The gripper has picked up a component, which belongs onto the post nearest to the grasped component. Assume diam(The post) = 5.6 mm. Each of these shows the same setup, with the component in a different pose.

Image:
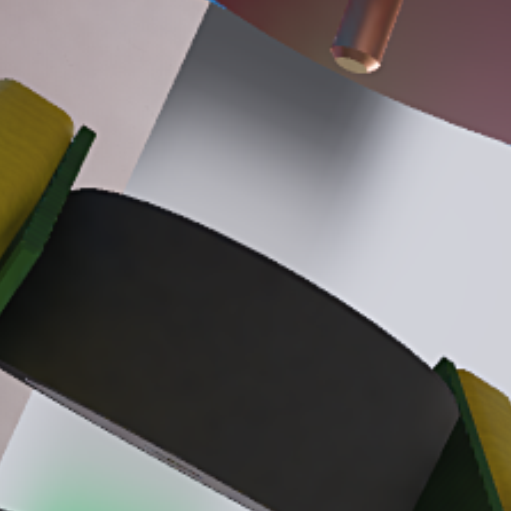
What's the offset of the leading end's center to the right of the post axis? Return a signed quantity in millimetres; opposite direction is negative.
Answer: -0.3

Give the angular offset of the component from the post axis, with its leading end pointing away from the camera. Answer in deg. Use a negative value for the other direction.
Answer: 5
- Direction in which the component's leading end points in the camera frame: [0.47, -0.85, 0.25]
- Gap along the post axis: 28.5 mm

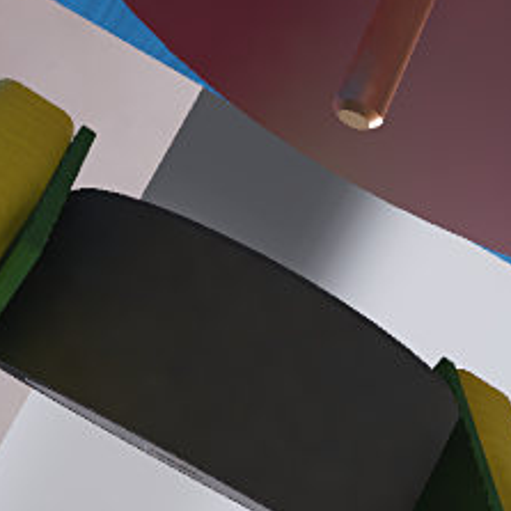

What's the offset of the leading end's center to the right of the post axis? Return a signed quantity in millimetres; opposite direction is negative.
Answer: -1.0

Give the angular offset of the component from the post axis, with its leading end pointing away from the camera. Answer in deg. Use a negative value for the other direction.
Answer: -2
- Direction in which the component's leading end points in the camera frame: [0.47, -0.85, 0.25]
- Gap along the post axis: 22.1 mm

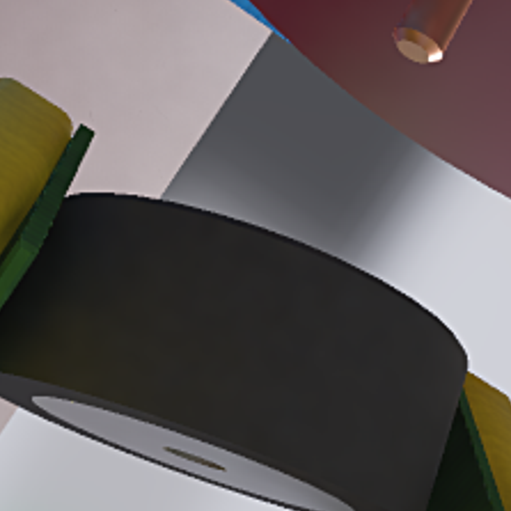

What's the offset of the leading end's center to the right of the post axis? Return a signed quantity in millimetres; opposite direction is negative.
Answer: -2.1

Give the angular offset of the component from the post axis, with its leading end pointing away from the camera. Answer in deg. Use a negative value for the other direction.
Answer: 3
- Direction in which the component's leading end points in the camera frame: [0.32, -0.90, 0.29]
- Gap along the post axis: 29.3 mm

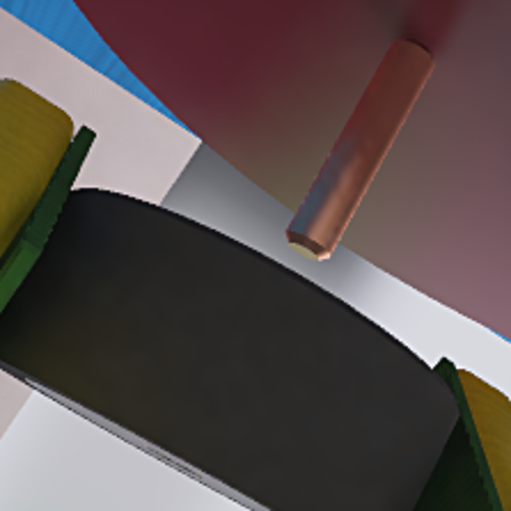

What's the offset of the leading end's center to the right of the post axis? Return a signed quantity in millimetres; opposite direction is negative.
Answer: -1.1

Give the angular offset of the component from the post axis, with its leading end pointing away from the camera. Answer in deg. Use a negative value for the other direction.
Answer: 0
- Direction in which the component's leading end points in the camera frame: [0.47, -0.85, 0.25]
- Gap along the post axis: 8.5 mm

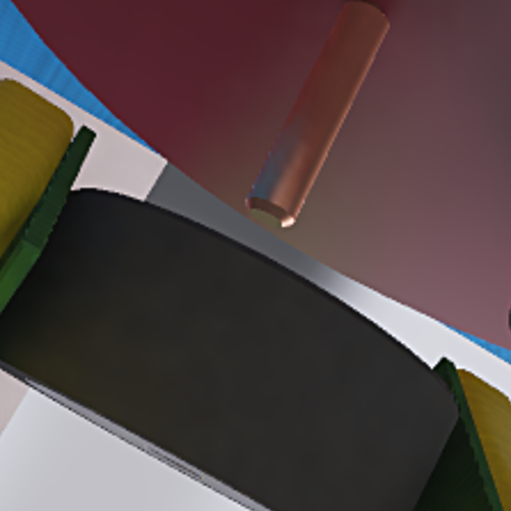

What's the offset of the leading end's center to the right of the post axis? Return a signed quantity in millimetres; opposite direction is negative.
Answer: 3.6

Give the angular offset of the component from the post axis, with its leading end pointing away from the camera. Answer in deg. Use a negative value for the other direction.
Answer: -4
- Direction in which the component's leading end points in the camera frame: [0.47, -0.85, 0.25]
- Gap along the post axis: 8.6 mm
